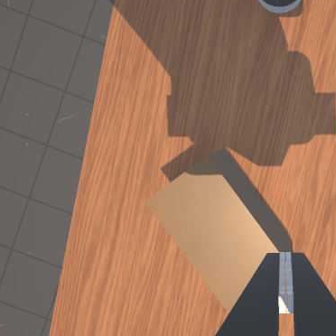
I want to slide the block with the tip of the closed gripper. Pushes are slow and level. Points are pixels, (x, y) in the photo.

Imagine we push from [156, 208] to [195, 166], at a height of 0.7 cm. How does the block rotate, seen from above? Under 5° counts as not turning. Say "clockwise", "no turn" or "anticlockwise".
clockwise
